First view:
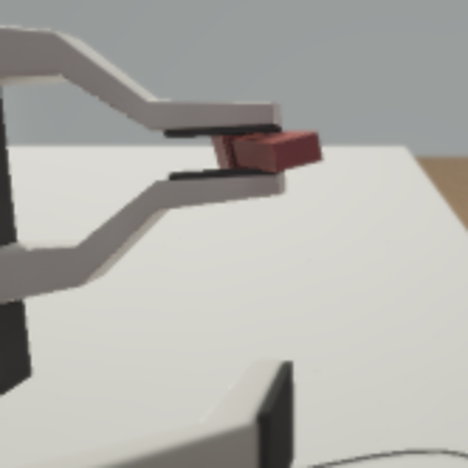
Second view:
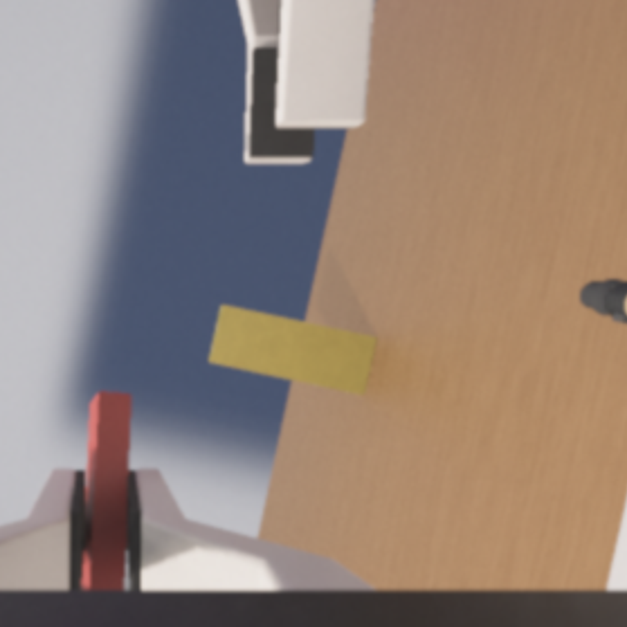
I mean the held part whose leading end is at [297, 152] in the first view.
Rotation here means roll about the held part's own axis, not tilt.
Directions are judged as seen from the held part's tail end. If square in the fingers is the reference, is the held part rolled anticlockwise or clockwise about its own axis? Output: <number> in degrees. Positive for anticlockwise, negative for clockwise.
-10

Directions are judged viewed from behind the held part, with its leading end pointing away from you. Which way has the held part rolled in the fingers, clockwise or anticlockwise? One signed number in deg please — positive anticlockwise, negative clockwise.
-10

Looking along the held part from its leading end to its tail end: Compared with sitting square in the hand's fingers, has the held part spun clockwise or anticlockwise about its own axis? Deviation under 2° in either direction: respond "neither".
anticlockwise
